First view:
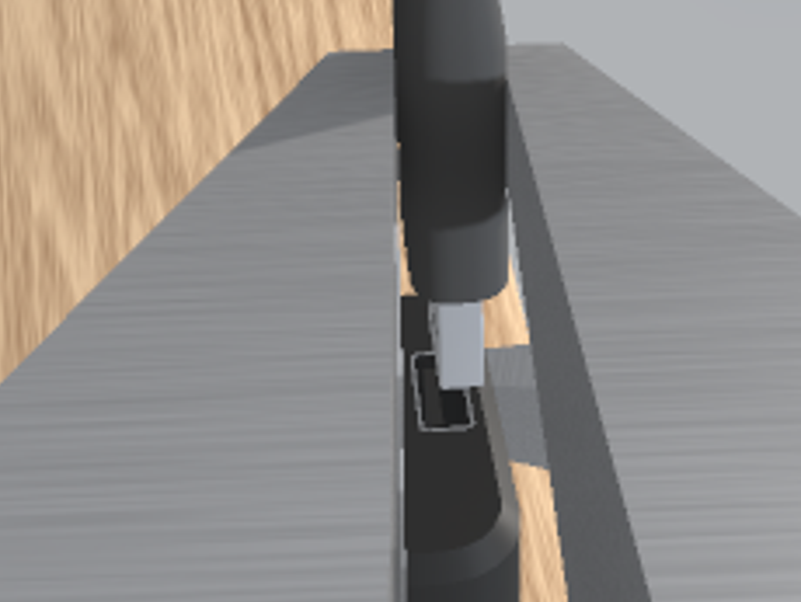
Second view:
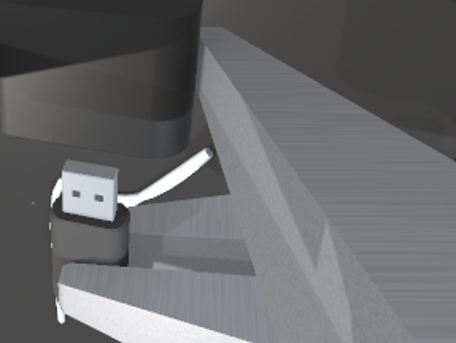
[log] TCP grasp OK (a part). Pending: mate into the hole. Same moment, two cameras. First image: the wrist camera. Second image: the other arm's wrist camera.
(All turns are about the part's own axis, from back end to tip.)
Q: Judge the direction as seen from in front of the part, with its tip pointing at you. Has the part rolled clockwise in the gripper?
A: Yes
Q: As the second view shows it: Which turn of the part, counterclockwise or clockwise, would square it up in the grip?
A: Counterclockwise
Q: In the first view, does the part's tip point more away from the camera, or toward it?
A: Away
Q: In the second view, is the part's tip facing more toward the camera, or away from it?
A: Toward
